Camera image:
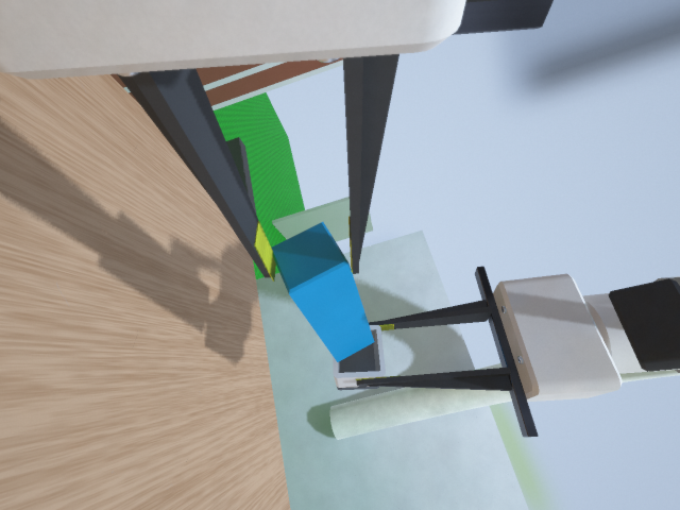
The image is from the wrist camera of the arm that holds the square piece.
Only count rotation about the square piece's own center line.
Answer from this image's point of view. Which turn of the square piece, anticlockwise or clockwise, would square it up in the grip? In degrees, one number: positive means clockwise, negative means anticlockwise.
24
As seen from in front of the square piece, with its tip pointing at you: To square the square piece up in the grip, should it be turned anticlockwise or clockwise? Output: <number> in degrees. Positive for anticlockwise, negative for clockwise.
24
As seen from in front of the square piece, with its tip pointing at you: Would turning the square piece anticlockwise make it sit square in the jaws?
yes
